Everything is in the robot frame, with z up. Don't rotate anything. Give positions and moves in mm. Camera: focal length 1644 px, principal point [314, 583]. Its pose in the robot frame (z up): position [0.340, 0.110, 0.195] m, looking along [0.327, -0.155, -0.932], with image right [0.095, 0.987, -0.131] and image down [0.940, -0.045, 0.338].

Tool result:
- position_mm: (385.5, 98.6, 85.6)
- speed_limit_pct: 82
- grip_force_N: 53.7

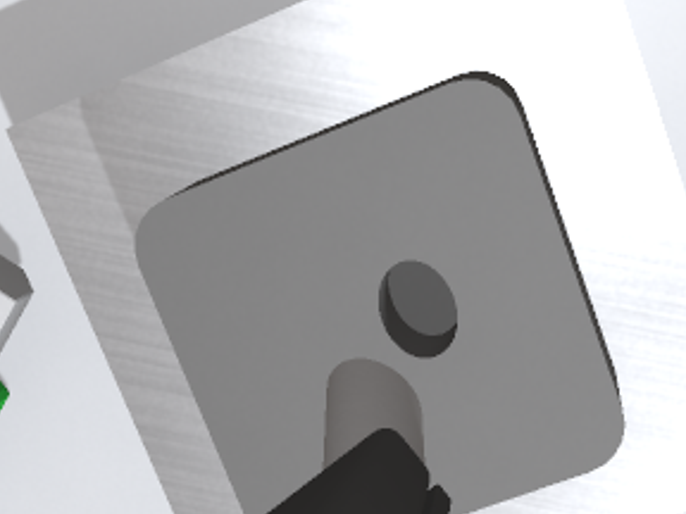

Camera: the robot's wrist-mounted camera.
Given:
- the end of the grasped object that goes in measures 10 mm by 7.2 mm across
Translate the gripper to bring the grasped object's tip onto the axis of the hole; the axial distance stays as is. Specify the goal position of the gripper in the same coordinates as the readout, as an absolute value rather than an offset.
(385.3, 99.3, 85.6)
